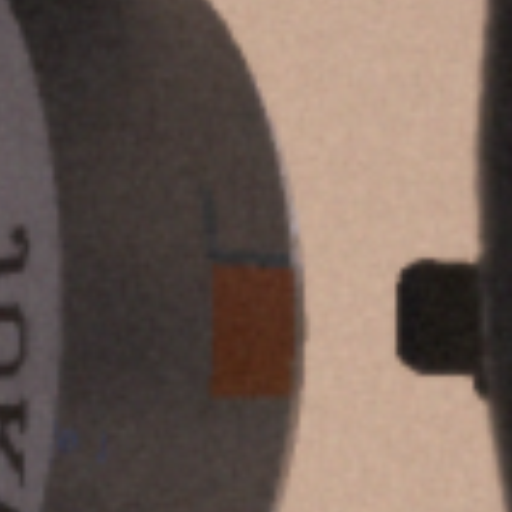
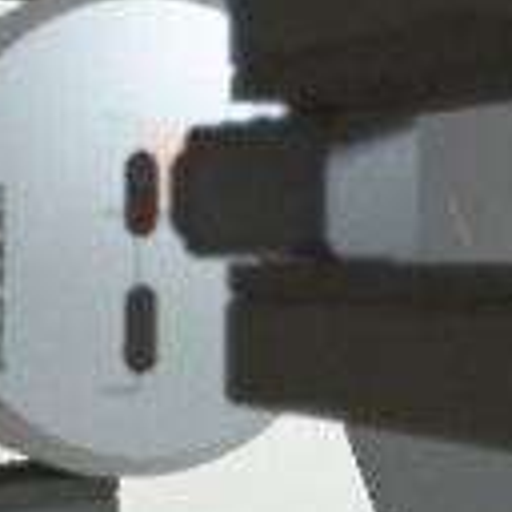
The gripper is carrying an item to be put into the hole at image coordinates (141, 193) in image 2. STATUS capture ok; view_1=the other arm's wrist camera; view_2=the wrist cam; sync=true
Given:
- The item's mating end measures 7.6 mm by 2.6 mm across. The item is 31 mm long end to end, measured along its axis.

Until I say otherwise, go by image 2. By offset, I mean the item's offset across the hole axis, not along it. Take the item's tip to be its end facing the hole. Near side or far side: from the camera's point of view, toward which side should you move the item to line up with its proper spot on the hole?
Far side
